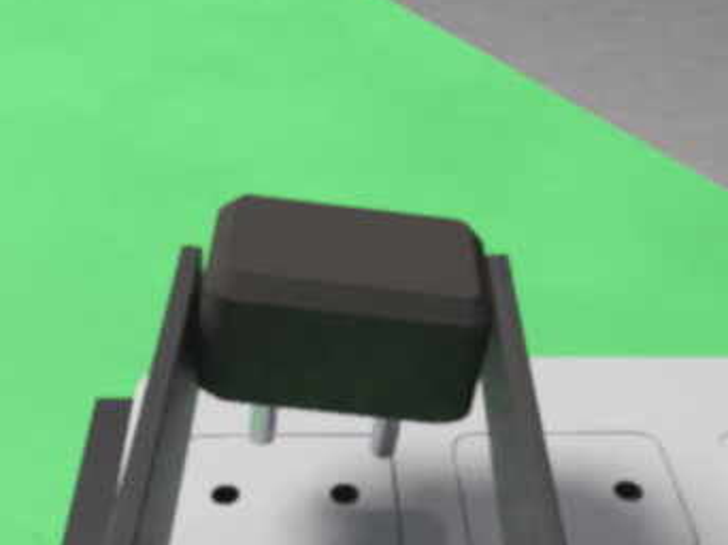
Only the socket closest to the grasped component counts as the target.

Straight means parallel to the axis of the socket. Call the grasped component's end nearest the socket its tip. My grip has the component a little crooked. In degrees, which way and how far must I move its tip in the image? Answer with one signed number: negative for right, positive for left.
-6°
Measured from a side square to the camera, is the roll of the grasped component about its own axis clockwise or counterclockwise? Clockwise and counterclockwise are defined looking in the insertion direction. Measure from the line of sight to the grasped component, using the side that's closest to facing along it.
counterclockwise
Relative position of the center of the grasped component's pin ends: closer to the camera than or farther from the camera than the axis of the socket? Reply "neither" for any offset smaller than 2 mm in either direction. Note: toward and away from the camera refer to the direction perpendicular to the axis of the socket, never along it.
neither
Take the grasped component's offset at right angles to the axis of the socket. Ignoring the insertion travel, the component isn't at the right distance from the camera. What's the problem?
It's too far from the camera.
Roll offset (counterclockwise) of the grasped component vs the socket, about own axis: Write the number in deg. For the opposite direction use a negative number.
-3
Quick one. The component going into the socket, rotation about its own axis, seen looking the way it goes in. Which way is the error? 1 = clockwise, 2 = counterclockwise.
1
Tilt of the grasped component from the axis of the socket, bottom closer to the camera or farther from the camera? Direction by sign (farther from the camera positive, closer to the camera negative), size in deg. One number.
0
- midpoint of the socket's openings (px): [285, 494]
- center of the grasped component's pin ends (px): [321, 444]
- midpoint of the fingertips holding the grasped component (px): [343, 301]
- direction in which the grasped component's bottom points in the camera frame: [-0.13, 0.85, 0.51]
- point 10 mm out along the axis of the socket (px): [284, 446]
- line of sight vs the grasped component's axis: 48°
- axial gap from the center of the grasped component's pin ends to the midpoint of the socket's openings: 9.4 mm
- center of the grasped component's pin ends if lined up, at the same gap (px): [284, 449]
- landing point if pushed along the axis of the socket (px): [321, 489]
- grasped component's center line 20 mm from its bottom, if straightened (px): [323, 341]
